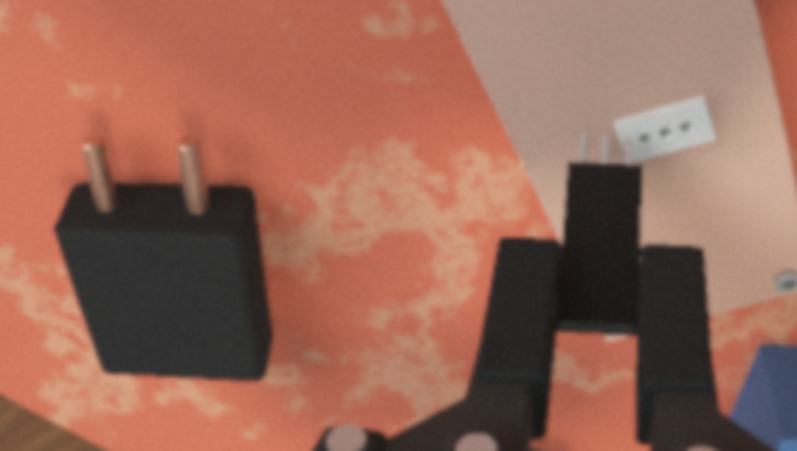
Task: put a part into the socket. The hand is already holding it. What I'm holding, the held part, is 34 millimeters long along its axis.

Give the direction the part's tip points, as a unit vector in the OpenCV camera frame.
[0.08, -0.92, 0.39]
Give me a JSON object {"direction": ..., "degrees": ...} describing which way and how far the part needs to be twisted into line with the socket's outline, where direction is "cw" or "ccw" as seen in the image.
{"direction": "ccw", "degrees": 18}
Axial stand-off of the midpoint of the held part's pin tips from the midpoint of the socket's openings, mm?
3 mm
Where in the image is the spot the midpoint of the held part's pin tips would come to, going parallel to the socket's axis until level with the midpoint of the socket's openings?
(604, 125)
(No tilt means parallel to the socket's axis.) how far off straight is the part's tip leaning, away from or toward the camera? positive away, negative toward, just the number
-15°
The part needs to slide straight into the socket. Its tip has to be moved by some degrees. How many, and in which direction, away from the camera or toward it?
15 degrees, away from the camera.
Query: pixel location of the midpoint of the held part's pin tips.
(606, 137)
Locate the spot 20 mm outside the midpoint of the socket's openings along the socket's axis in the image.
(684, 214)
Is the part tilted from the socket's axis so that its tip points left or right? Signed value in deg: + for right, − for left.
10
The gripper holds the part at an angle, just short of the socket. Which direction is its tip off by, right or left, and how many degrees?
Right, 10 degrees
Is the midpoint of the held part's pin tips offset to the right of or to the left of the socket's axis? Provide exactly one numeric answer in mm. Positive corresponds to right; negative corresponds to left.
-10
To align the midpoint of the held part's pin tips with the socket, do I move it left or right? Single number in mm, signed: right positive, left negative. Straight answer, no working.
10
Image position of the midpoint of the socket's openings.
(666, 133)
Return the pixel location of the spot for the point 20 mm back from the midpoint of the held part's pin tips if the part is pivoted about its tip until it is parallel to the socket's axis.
(618, 221)
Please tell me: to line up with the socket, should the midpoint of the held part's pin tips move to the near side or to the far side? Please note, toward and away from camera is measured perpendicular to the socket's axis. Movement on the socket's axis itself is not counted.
far side
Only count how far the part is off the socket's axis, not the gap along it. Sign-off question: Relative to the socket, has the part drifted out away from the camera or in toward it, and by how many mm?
In toward the camera, 4 mm
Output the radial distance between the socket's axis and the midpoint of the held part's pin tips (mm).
10
